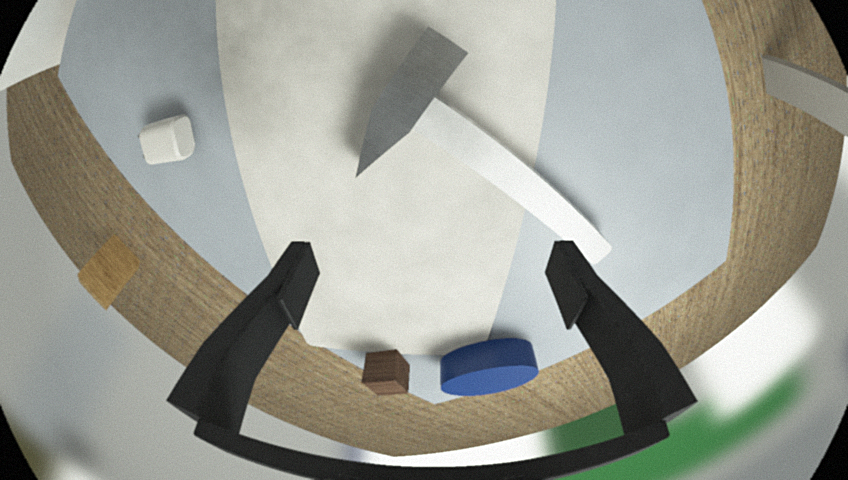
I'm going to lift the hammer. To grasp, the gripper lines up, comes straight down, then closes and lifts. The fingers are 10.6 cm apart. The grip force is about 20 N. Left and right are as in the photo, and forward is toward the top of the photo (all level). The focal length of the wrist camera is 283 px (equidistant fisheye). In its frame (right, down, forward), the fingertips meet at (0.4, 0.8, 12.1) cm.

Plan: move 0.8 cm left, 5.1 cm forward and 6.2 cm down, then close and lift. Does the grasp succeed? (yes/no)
yes
